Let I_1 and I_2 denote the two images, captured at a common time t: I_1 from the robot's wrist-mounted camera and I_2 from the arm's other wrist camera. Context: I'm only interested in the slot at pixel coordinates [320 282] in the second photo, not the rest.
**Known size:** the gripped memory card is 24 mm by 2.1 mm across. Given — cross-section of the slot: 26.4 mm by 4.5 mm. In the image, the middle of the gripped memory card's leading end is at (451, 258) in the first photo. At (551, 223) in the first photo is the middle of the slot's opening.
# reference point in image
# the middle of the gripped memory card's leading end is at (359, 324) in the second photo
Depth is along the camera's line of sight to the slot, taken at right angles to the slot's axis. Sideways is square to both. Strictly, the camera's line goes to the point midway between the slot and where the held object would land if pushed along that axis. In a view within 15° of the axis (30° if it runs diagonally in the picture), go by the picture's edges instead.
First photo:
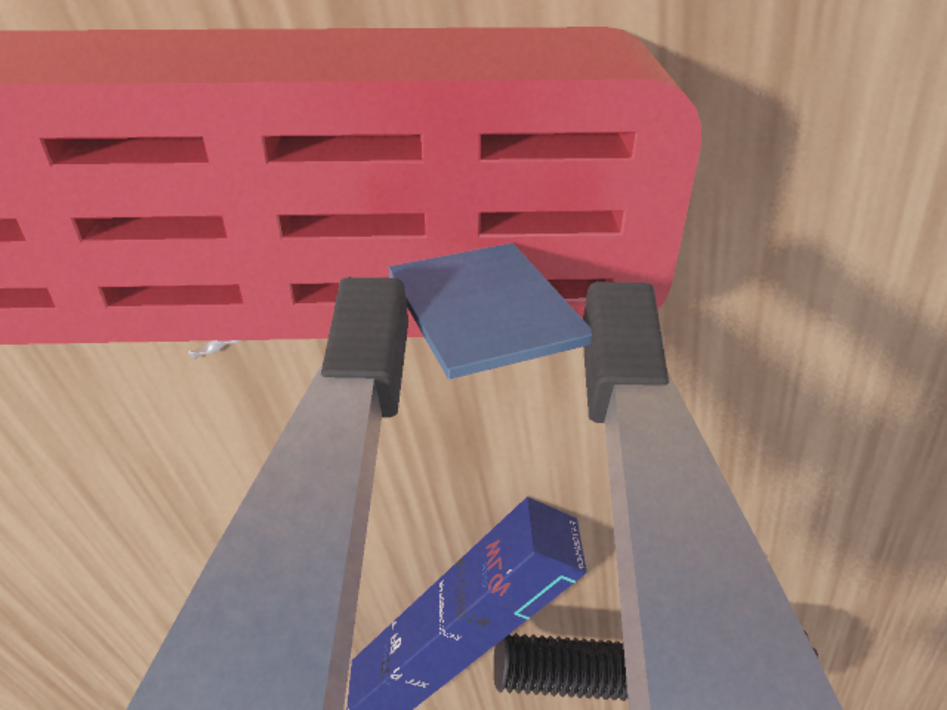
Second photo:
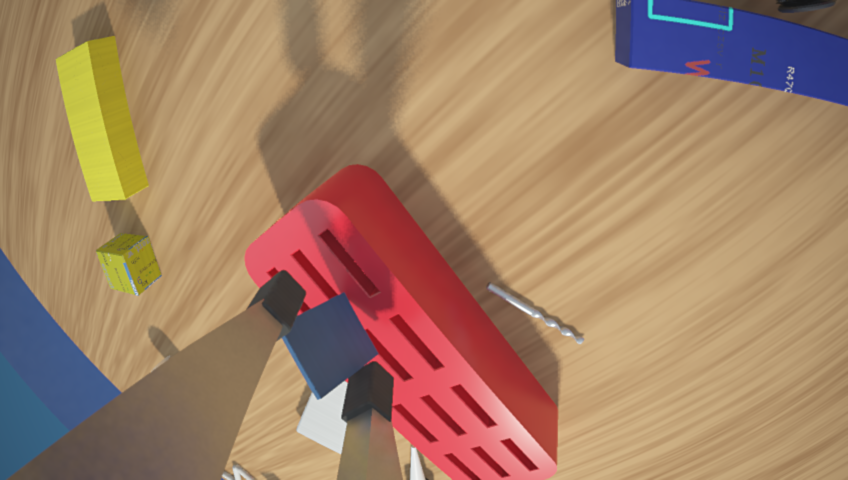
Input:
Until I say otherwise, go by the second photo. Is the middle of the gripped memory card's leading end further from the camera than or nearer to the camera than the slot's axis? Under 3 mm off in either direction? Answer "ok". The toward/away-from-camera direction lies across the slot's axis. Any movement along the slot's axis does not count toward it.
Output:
ok

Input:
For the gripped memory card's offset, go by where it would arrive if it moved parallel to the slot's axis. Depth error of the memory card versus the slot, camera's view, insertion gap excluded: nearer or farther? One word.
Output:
farther

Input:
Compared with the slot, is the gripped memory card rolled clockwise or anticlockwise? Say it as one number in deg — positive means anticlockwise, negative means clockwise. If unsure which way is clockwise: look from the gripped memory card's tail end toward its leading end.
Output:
0

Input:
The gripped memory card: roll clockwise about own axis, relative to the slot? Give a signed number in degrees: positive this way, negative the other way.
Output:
0

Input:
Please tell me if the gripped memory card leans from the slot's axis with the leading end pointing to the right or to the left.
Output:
right

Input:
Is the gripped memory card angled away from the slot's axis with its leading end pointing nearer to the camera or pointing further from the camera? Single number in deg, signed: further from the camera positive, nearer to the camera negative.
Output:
6

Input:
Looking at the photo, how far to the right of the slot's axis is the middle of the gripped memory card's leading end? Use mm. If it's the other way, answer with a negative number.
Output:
19.0

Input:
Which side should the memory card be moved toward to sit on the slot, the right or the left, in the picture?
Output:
left
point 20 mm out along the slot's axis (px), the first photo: (566, 282)
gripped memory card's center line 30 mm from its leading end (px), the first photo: (518, 349)
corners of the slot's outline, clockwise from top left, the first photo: (480, 213), (624, 211), (620, 233), (480, 235)
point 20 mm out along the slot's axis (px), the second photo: (293, 317)
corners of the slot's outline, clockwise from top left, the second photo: (291, 255), (299, 249), (349, 308), (340, 312)
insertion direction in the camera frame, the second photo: [0.21, -0.46, 0.86]
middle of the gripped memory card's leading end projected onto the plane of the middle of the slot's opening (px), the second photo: (363, 316)
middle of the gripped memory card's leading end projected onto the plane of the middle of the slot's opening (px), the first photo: (451, 247)

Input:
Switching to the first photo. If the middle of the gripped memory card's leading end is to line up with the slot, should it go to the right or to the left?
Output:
right

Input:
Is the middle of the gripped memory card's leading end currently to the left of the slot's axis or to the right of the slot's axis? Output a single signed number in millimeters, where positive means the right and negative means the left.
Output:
-19.0

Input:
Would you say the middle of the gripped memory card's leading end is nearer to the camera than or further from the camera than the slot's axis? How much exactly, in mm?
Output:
further, 2.0 mm

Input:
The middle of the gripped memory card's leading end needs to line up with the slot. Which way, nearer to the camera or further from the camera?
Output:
nearer

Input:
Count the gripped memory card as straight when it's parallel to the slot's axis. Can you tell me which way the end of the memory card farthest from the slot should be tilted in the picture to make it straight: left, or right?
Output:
Left
